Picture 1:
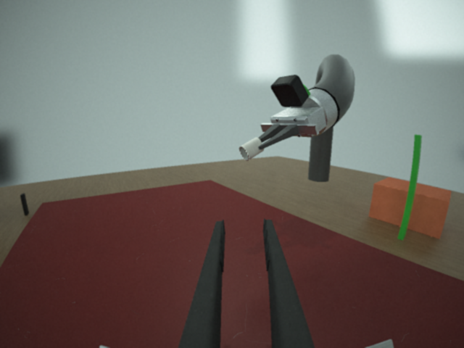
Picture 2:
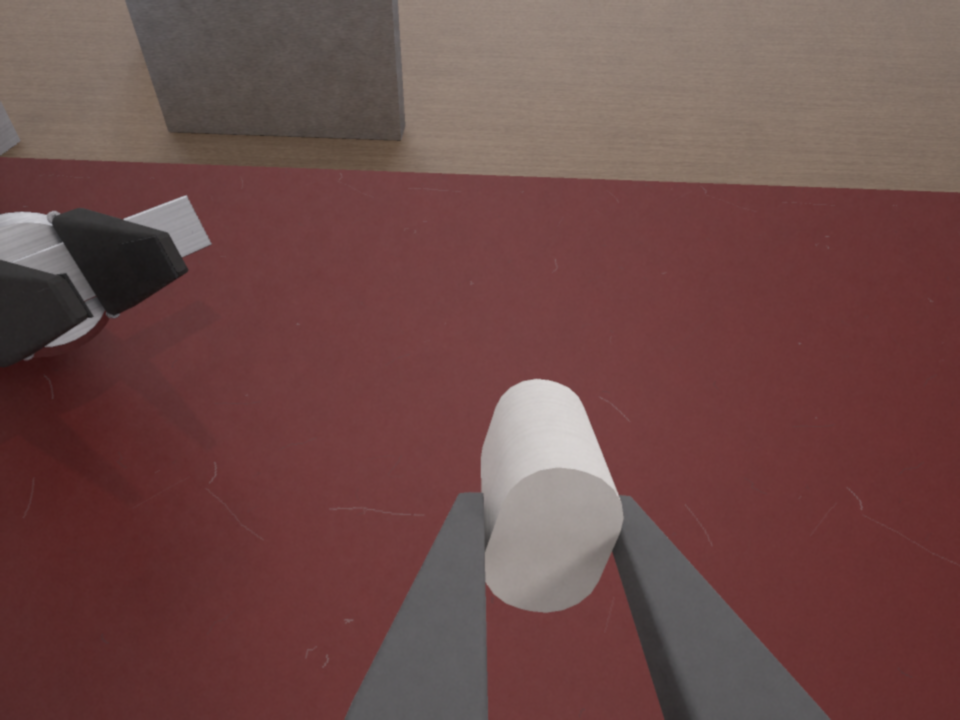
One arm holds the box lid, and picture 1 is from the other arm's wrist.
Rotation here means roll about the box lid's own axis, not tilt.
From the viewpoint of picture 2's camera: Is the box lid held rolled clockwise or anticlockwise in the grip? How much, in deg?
clockwise, 15°
